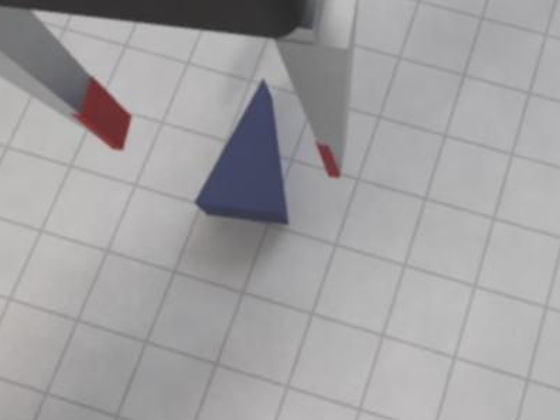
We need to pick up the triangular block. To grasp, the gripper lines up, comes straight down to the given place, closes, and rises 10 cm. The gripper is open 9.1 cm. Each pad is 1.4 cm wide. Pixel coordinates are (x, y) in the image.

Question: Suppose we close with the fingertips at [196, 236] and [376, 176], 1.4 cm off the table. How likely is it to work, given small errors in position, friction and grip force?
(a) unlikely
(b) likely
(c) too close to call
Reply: c
